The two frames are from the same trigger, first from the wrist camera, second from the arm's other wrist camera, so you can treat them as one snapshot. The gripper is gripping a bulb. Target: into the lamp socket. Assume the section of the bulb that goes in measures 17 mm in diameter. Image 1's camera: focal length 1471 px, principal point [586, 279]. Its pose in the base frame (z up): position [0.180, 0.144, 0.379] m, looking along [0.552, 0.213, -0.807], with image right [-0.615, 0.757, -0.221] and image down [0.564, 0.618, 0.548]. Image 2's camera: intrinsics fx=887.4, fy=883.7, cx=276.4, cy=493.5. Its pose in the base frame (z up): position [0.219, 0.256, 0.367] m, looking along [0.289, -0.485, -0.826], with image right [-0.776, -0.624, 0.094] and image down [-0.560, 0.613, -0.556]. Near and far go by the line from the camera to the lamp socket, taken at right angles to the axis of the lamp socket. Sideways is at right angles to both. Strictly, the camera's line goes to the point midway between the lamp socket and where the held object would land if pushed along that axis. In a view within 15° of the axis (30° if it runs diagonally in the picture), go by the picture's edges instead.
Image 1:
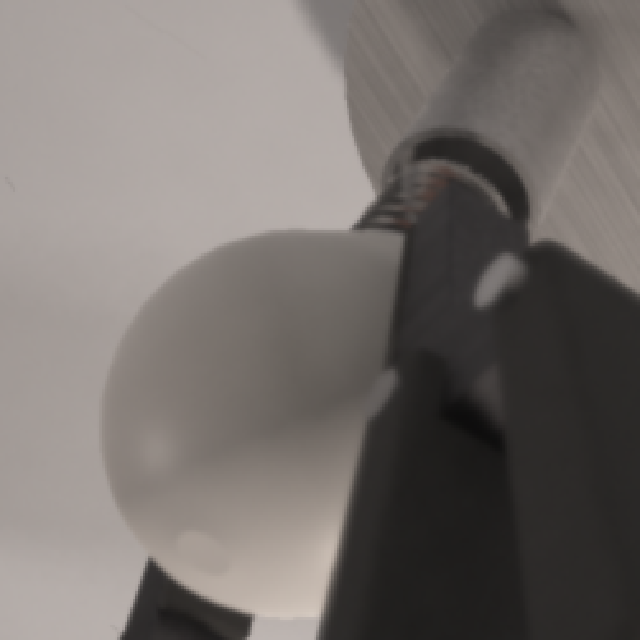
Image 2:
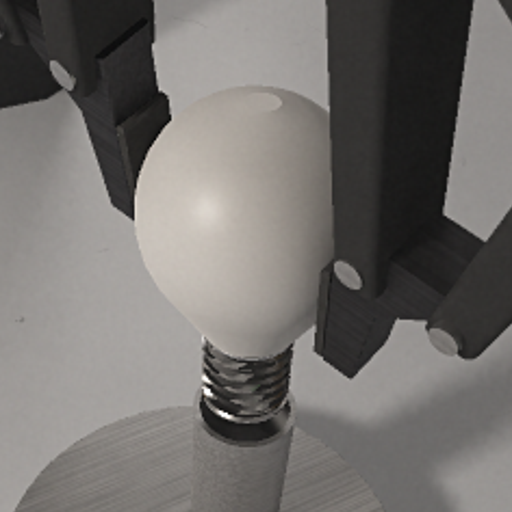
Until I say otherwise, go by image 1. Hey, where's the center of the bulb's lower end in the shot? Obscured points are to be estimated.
[450, 216]
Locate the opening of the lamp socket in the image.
[459, 201]
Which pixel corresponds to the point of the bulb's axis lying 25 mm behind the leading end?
[361, 338]
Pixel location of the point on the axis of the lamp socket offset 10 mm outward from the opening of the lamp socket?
[435, 244]
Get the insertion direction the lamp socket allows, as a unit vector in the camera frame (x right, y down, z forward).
[0.22, -0.55, 0.81]
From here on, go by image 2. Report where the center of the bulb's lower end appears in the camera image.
[245, 394]
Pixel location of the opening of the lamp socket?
[245, 406]
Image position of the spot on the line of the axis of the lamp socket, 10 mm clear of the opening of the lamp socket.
[248, 372]
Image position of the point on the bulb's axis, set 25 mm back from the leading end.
[251, 289]
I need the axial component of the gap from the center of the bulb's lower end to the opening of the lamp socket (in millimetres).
3
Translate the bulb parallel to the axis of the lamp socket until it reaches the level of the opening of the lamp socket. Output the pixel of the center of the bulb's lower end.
[244, 405]
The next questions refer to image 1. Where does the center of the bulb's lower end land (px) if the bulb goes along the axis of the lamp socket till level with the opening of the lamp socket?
[458, 202]
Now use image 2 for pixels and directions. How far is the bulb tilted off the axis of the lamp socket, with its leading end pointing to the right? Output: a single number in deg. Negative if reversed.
2
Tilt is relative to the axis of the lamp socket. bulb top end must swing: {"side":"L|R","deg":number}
{"side":"R","deg":2}
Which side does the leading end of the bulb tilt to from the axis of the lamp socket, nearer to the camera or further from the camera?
Nearer
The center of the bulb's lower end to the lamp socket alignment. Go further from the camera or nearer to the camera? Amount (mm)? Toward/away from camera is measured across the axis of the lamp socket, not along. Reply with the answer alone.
0 mm
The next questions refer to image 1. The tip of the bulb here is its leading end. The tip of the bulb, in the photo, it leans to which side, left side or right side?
right
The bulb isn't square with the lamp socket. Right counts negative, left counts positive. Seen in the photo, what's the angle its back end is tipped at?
4°
